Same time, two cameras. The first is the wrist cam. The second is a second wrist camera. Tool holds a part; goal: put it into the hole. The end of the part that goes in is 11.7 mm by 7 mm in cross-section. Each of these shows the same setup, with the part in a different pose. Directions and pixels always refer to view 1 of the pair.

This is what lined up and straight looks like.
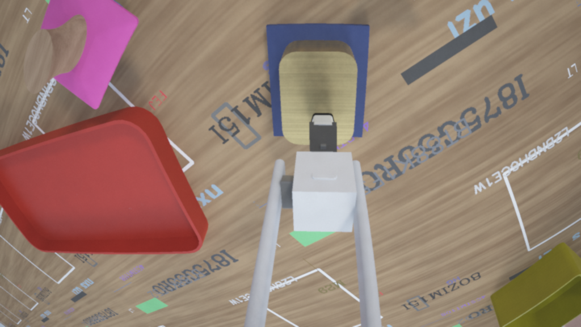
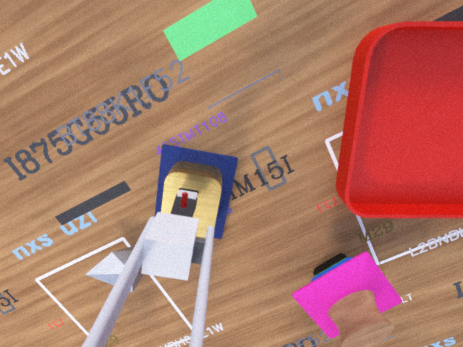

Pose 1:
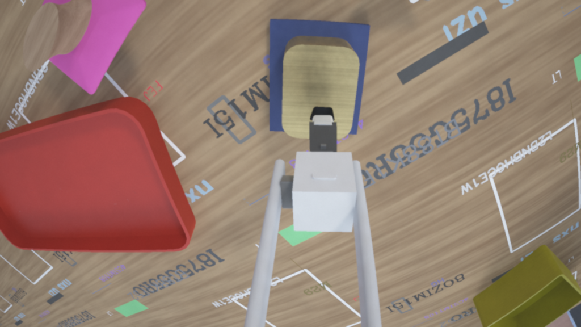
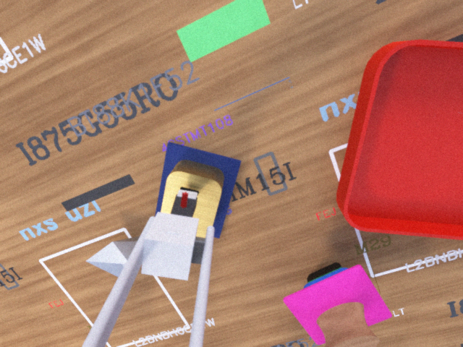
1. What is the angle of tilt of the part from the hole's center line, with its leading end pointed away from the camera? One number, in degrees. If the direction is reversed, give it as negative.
-1.4

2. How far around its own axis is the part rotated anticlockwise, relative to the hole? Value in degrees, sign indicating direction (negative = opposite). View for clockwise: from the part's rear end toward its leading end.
3.7
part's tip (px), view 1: (322, 121)
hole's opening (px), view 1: (322, 114)
